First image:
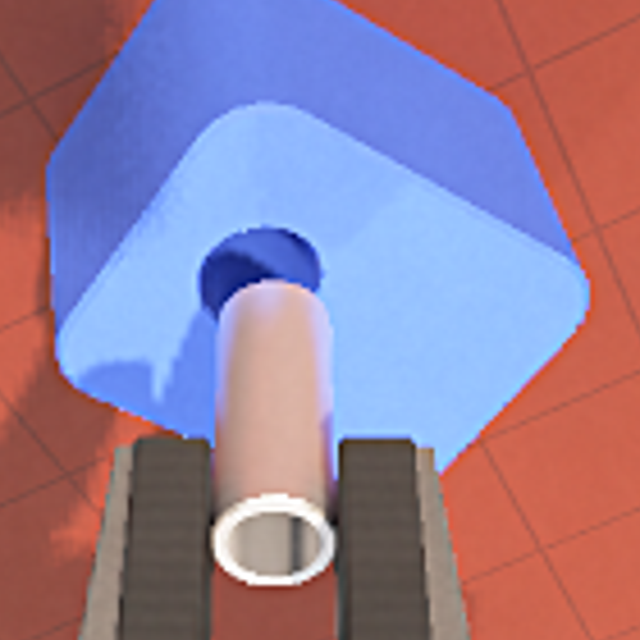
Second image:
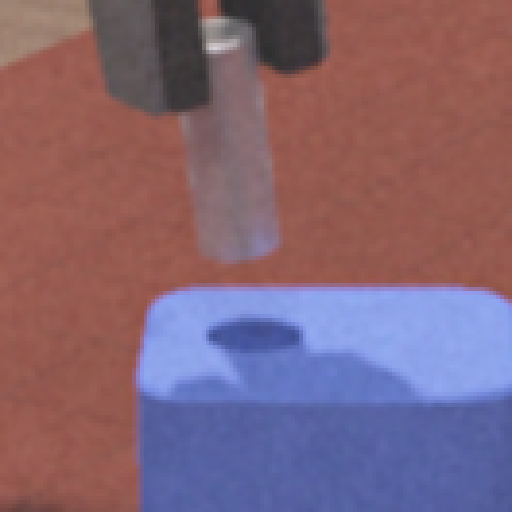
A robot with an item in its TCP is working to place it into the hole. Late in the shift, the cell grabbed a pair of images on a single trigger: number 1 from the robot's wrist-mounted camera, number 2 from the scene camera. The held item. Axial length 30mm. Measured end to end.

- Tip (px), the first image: (274, 326)
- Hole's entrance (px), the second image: (254, 334)
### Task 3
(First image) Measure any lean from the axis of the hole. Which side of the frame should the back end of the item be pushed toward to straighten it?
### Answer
Right
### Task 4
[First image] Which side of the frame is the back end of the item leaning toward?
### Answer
Left
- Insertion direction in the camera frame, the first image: [-0.13, -0.69, 0.71]
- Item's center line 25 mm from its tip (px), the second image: (216, 67)
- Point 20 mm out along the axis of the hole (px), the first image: (287, 406)
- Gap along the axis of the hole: 1.17 cm
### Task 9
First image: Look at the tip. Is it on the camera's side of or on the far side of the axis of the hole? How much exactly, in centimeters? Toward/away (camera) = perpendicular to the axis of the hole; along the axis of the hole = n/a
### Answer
Camera's side, 0.32 cm
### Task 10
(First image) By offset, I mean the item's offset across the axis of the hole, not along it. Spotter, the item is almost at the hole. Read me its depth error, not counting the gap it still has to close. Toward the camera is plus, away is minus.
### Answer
+3.2 mm
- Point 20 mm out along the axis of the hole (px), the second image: (253, 190)
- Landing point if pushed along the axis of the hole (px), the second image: (240, 327)
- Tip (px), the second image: (239, 244)
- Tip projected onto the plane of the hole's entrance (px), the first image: (259, 255)
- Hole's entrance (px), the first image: (260, 281)
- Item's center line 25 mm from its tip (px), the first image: (274, 506)
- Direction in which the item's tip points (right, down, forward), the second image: [0.11, 0.91, 0.40]
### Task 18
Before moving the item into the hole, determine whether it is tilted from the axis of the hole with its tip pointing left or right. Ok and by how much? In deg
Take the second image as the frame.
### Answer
Right, 6.3 degrees
